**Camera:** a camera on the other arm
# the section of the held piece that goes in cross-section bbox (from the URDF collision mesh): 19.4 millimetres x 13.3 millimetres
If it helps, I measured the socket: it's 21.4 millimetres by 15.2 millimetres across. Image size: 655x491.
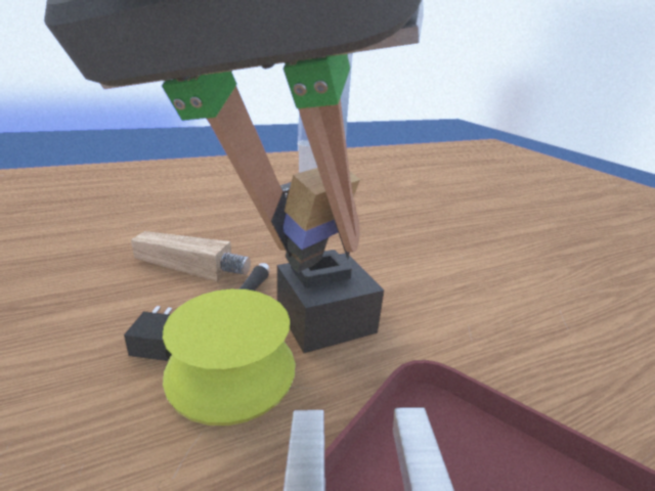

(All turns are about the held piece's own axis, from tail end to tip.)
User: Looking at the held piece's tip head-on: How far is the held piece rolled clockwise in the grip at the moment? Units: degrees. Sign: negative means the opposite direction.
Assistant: -32.2
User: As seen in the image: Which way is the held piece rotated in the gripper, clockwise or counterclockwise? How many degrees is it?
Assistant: 32.2 degrees clockwise
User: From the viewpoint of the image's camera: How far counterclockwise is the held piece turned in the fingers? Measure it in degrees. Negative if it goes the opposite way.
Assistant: -32.2
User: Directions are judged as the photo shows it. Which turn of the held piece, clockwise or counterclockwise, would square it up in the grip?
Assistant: Counterclockwise
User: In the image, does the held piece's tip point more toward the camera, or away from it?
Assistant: Away
